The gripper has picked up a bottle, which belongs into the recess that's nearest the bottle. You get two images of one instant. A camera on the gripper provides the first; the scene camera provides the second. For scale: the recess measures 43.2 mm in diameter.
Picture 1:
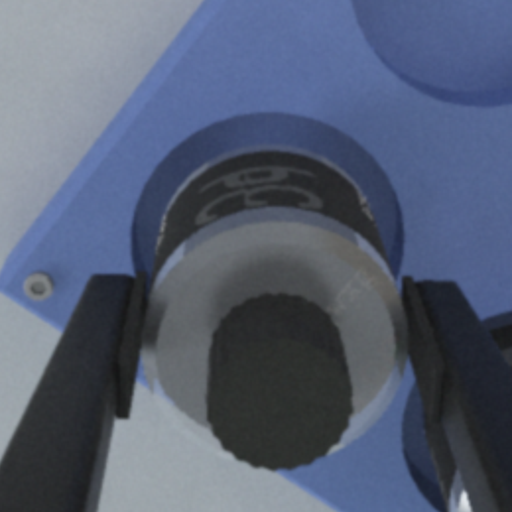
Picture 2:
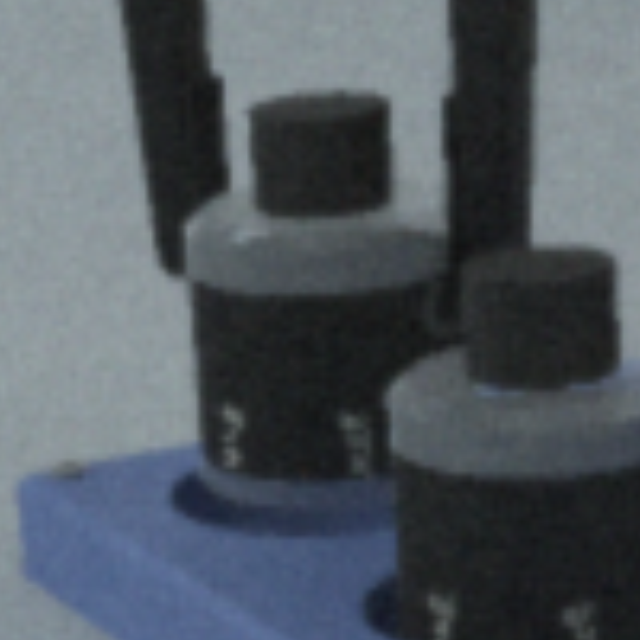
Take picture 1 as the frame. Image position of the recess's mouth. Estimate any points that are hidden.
[268, 243]
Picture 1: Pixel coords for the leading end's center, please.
[268, 244]
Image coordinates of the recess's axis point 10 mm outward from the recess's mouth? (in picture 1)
[270, 270]
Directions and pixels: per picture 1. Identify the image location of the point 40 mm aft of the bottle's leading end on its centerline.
[277, 372]
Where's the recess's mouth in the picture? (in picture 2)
[341, 484]
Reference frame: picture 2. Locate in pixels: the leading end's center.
[341, 482]
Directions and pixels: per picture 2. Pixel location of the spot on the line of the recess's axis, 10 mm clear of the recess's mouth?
[336, 406]
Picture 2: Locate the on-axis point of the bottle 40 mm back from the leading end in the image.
[322, 167]
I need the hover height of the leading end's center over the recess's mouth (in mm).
0.2 mm
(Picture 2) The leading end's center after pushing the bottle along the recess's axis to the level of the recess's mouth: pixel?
[341, 484]
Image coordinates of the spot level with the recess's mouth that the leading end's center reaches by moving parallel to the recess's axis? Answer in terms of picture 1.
[268, 243]
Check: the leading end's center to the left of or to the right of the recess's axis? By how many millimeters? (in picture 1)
0.0 mm
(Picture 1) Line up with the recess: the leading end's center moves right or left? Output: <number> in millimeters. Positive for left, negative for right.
0.0
